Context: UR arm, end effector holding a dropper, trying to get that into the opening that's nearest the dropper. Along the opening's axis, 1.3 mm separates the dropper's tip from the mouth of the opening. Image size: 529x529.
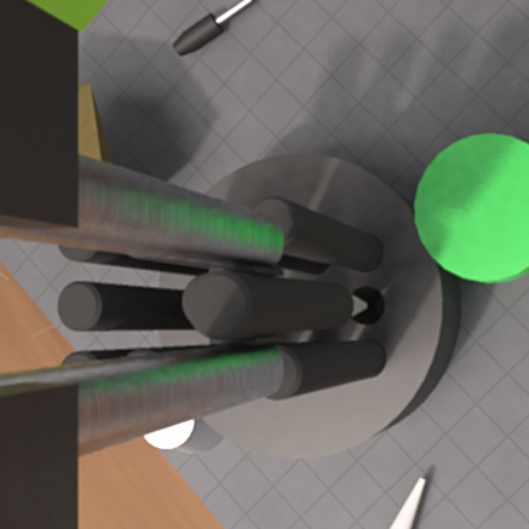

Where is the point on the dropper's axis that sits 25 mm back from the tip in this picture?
[343, 305]

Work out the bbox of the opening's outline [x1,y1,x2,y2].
[347, 285, 385, 325]

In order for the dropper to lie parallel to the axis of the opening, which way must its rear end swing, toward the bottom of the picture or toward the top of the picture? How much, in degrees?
1 degree up

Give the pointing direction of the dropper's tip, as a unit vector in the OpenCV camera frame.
[0.17, 0.00, 0.99]

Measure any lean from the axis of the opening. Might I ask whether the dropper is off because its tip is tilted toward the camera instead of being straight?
No

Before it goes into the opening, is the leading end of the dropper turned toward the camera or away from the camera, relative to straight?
away

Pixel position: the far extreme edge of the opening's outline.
[347, 303]

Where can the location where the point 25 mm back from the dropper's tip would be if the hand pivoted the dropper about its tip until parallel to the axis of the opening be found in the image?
[338, 303]

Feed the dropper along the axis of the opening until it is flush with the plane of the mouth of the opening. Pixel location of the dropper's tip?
[365, 305]

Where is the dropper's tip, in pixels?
[363, 305]

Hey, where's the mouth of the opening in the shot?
[366, 305]
